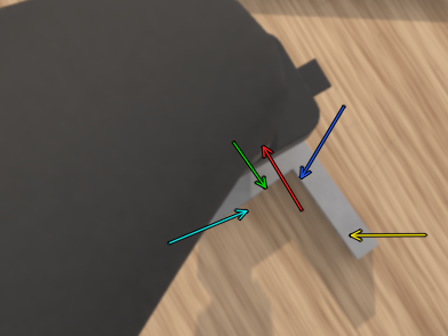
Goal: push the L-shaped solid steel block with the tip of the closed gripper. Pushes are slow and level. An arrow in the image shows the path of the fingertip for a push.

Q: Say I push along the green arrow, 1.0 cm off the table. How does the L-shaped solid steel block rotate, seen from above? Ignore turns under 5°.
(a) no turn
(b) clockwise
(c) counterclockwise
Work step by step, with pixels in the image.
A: The push goes from (233, 142) to (265, 187).
In the image, it goes mostly down.
The center of mass is at (291, 192).
The push's line passes left of the center of mass.
Pushing down, left of the center of mass, turns it counterclockwise.
Answer: c
